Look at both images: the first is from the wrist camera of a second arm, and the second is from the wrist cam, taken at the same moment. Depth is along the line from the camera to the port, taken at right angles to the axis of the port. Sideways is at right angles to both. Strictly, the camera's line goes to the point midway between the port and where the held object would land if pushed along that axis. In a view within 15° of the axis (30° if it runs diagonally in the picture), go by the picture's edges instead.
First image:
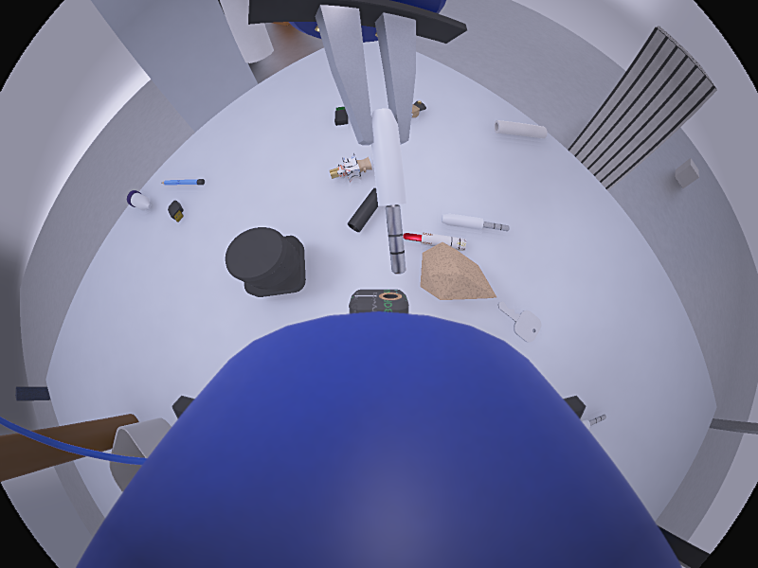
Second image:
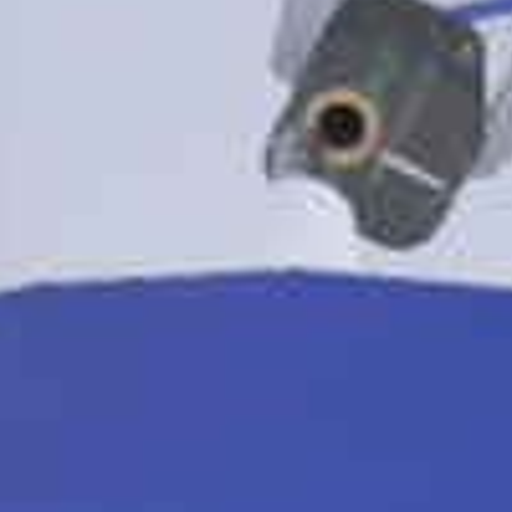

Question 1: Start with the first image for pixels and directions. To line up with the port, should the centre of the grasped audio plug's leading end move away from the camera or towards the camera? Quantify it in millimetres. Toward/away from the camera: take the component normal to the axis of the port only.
towards, 2.1 mm
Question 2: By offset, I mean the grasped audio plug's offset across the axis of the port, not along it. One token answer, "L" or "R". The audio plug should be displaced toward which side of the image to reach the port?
L
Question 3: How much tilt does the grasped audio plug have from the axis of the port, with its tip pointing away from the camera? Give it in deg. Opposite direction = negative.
3
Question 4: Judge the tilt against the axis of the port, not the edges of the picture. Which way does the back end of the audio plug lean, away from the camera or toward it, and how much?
Toward the camera, 3 degrees.
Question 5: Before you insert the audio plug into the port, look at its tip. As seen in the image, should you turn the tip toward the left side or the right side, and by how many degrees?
The left side, 6 degrees
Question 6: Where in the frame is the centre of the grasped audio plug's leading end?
[399, 272]
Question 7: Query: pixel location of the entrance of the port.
[390, 296]
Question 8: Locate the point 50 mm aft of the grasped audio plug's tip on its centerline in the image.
[387, 157]
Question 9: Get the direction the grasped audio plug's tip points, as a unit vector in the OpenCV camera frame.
[0.11, 0.94, 0.33]
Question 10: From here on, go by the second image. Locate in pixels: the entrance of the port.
[341, 126]
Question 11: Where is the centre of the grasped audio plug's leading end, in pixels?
[299, 148]
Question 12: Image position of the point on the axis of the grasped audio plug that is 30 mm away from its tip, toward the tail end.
[298, 231]
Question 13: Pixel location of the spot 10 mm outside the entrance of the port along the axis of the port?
[333, 148]
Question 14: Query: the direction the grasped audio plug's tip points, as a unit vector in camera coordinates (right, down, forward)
[0.00, -0.30, 0.95]
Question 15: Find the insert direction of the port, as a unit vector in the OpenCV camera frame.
[0.12, -0.30, 0.95]
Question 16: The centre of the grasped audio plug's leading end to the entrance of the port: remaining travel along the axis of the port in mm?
10.4 mm
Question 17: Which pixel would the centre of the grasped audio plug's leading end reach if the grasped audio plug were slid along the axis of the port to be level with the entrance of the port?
[309, 126]
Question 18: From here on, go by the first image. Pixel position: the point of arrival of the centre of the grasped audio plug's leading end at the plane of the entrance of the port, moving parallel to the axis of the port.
[398, 294]
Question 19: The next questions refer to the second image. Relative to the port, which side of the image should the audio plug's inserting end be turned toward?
Right
